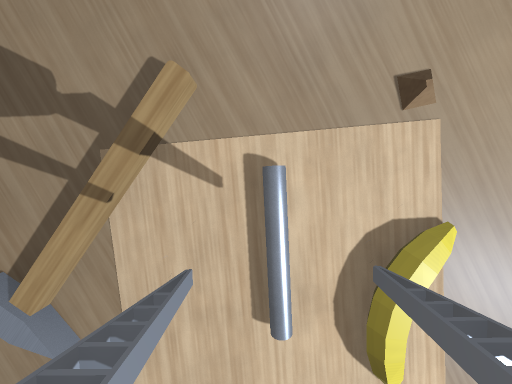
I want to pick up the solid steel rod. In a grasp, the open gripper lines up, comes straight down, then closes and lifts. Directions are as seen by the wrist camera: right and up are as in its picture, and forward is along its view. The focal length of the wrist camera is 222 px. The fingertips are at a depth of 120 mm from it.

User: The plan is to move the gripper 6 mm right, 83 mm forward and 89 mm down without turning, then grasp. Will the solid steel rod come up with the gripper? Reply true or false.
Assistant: false
